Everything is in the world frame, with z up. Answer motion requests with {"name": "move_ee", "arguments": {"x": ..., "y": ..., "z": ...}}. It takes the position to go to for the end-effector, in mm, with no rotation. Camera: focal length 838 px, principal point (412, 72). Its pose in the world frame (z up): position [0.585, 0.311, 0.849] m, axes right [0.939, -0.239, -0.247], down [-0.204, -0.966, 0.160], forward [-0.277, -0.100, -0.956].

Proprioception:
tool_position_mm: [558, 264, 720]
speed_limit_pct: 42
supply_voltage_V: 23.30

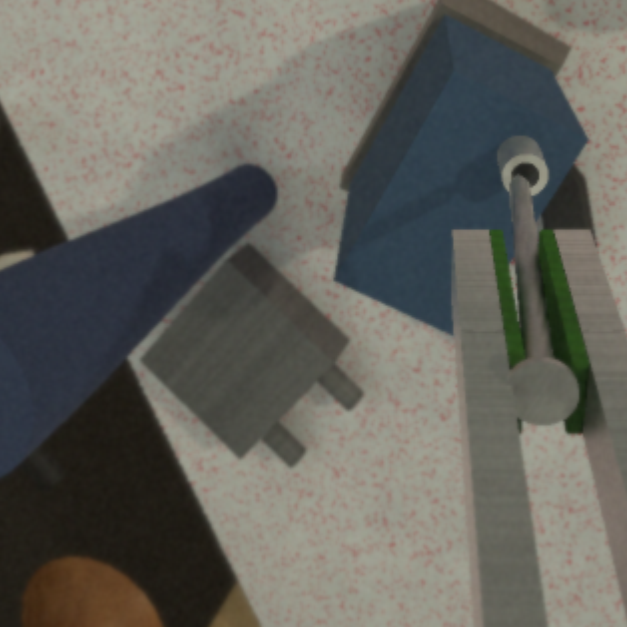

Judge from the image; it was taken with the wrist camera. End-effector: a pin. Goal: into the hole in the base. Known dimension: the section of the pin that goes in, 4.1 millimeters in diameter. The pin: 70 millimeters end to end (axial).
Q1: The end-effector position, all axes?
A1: [558, 264, 720]
